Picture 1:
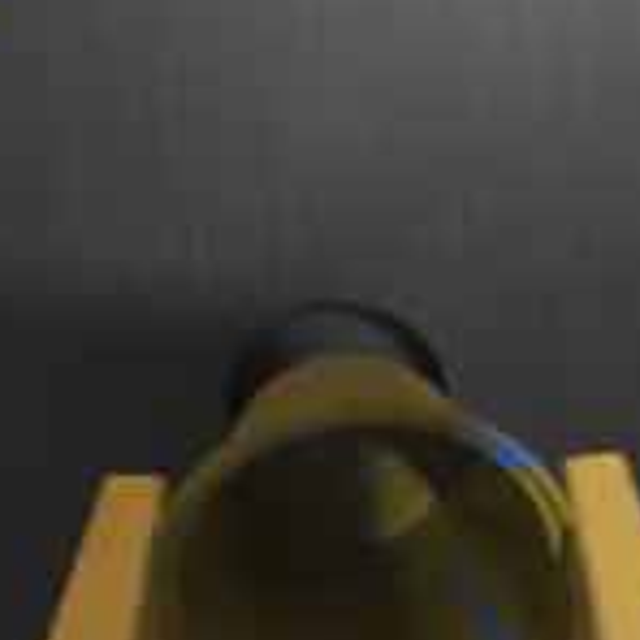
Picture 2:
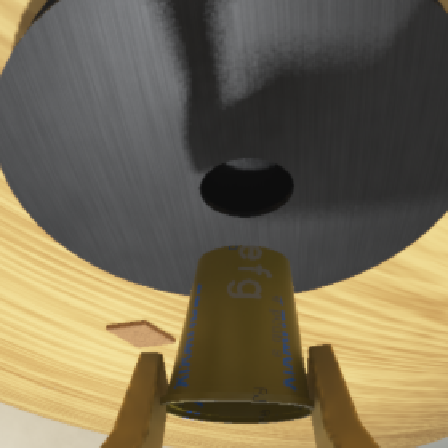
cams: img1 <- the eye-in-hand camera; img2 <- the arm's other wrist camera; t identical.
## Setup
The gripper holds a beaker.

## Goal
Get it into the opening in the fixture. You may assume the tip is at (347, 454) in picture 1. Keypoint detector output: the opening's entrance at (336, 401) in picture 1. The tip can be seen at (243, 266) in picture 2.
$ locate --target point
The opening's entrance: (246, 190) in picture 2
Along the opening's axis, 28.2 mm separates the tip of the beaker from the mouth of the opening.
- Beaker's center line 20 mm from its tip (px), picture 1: (355, 507)
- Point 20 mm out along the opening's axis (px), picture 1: (334, 448)
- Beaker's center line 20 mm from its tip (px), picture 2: (241, 329)
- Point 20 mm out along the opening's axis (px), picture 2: (248, 240)
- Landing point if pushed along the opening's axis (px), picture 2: (241, 194)
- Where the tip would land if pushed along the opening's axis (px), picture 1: (348, 387)
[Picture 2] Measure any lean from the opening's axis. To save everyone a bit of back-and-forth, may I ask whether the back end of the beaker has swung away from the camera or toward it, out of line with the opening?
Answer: Away
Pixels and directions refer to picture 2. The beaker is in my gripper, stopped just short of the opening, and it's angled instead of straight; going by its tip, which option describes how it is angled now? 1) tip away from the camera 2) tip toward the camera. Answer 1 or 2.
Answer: 2
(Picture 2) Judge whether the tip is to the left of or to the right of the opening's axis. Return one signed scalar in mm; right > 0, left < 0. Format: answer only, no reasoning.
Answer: -1.7
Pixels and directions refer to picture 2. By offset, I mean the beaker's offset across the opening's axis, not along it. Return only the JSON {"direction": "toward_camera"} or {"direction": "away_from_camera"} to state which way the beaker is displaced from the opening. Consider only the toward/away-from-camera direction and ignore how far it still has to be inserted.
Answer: {"direction": "away_from_camera"}
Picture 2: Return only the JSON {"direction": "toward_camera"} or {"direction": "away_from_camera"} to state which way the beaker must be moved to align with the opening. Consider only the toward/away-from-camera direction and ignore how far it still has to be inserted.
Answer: {"direction": "toward_camera"}
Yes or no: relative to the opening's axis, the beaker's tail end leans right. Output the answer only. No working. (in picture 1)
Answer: Yes
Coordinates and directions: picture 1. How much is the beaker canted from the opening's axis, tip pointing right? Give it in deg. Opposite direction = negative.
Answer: -3
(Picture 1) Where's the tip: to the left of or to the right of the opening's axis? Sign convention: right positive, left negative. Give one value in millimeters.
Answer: 1.5
